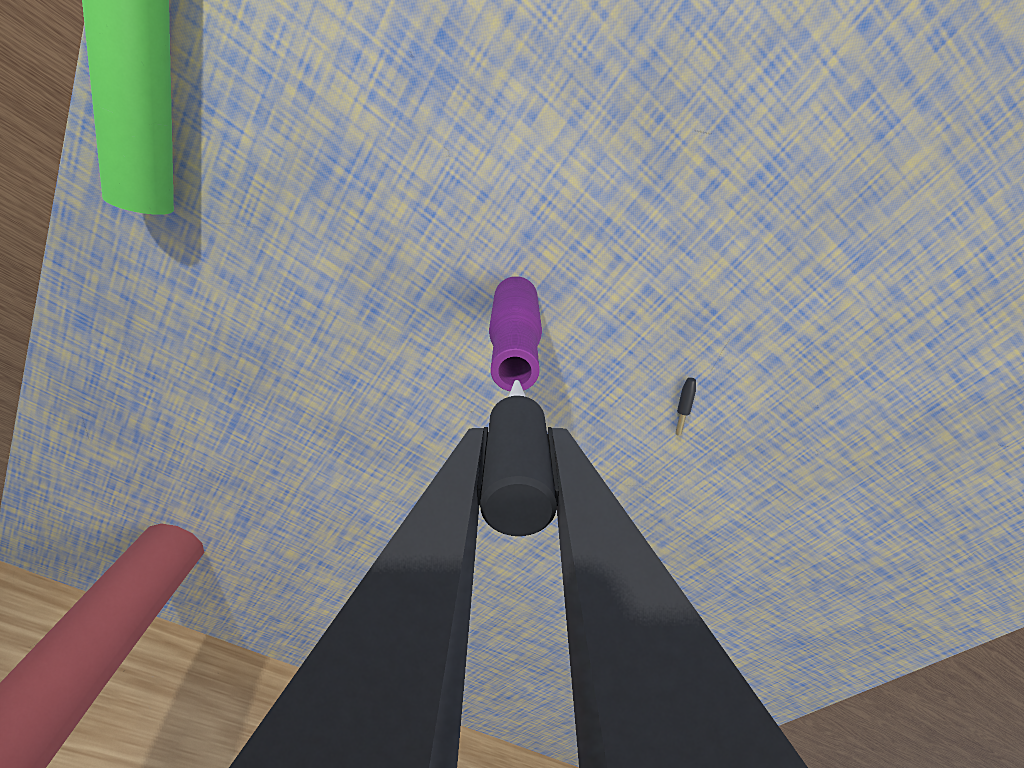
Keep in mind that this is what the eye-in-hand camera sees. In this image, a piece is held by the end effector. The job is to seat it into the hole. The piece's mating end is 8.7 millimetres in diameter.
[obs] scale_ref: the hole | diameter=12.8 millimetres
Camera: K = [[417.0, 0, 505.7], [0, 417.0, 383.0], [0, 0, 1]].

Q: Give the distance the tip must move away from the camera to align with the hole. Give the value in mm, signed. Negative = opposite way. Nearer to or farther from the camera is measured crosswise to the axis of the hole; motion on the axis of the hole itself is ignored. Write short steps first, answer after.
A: Tip at [516, 382], hole at [514, 371]
Gap along the axis ≈ 27.1 mm
Pushed straight in, it lands at [517, 346]
Its miss has a component of 24.8 px towards the camera
Scale that way ≈ 2.36 px/mm
Offset = 24.8 / 2.36 = 10.5 mm
Final answer: 10.5
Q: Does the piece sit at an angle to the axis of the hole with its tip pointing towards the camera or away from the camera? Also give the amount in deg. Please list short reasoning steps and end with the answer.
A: Tip at [516, 382]
50 mm back along its center line: [518, 482]
If it were straight, that would be at [516, 499]
The difference has a component of 16.5 px towards the camera
At about 3.51 px/mm, that's 16.5 / 3.51 = 4.7 mm
Its tail end leans asin(4.7 / 50) = 5° that way, so its tip points away from the camera
Final answer: away, 5 deg
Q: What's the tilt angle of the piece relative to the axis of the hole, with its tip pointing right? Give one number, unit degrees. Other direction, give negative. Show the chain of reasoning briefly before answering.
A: Tip at [516, 382]
50 mm back along its center line: [518, 482]
If it were straight, that would be at [516, 499]
The difference has a component of 1.3 px right
At about 4.75 px/mm, that's 1.3 / 4.75 = 0.3 mm
Its tail end leans asin(0.3 / 50) = 0° that way
Final answer: 0
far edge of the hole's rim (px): [514, 385]
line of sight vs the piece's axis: 24 deg
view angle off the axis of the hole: 28 deg
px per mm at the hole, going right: 2.6
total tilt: 5 deg
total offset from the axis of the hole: 10.5 mm
